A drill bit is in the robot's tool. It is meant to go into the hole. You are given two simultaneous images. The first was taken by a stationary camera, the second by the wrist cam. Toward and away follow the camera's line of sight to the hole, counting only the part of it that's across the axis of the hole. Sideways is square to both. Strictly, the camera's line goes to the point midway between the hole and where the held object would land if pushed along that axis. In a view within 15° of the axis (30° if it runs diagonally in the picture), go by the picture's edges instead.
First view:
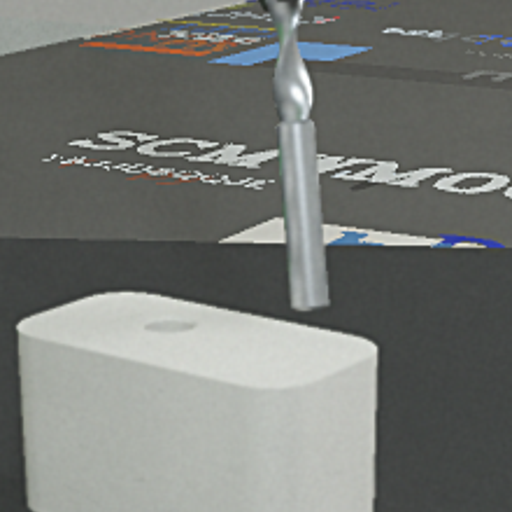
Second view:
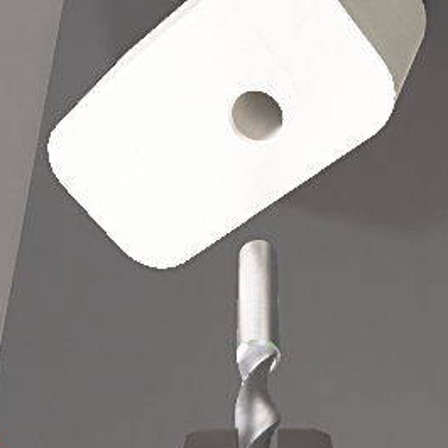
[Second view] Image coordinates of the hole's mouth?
[256, 117]

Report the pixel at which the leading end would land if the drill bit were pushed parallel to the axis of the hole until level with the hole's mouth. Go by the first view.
[310, 314]

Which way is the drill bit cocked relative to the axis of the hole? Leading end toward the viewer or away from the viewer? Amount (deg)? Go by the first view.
15° toward

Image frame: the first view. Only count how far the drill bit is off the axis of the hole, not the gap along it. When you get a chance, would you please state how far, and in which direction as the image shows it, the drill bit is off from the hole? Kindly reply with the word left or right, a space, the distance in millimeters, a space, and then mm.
right 22.8 mm

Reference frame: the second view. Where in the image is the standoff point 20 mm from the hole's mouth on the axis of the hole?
[217, 178]

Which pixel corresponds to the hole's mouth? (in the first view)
[169, 324]

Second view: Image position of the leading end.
[258, 255]

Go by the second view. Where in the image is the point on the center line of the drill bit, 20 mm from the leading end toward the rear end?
[258, 322]

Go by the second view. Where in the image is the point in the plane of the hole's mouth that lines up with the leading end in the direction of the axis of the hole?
[259, 252]

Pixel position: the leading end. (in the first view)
[310, 310]

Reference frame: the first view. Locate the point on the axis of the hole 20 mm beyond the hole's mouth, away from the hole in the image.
[166, 199]

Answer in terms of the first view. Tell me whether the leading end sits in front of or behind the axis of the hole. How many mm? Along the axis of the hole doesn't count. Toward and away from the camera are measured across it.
5.2 mm behind

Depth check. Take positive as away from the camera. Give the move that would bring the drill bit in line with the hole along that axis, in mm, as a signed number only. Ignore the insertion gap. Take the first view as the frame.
-5.2

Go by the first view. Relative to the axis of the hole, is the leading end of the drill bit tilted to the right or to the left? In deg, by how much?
5° right

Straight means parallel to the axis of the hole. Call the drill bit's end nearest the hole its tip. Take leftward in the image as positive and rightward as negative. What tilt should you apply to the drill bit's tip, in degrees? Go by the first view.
5°

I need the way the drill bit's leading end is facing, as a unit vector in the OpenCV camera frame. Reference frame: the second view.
[-0.01, -0.60, 0.80]

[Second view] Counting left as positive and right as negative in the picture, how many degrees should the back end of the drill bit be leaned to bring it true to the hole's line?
13°

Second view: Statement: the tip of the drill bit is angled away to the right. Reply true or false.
false
